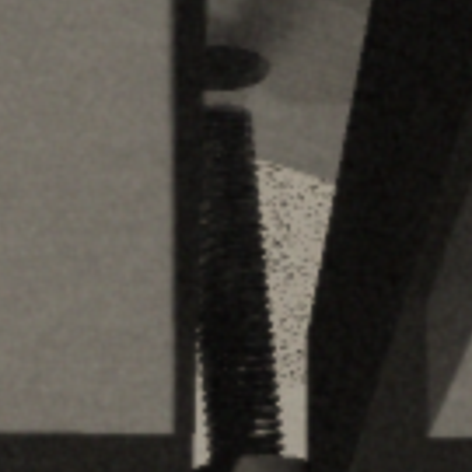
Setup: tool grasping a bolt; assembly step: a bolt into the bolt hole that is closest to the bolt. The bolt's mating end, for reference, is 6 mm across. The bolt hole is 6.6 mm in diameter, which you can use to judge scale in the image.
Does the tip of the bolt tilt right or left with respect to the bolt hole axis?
left

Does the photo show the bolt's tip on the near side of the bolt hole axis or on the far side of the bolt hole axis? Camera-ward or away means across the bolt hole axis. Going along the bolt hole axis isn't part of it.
far side

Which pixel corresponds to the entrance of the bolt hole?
(217, 69)

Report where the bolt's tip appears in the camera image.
(214, 118)

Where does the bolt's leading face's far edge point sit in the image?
(214, 133)

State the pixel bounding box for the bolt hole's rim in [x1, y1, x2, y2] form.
[172, 50, 261, 87]

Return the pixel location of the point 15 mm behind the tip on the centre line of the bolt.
(232, 303)

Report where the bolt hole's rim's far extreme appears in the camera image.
(216, 87)

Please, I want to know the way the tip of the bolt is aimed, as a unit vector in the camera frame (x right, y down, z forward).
[-0.07, -0.98, 0.20]

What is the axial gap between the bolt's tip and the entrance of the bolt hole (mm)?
1.8

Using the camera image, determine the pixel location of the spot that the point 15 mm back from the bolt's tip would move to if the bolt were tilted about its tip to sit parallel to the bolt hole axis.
(212, 304)

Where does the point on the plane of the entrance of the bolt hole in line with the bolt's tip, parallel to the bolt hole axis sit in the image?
(215, 96)
